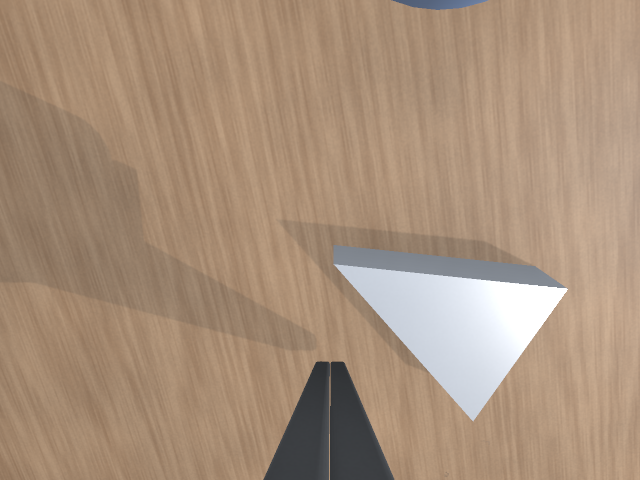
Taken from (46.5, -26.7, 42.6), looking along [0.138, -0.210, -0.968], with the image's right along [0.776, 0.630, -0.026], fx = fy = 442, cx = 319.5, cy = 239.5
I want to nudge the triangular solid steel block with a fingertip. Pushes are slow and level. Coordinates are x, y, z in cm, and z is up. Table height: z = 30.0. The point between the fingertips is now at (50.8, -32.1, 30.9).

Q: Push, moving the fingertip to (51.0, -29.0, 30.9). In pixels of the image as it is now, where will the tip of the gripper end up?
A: (405, 295)

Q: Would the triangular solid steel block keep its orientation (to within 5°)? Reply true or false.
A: false

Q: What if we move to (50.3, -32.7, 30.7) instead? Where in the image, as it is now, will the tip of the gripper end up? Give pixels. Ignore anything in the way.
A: (301, 368)

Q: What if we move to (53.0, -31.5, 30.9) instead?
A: (397, 398)

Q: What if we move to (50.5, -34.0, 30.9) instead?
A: (279, 404)
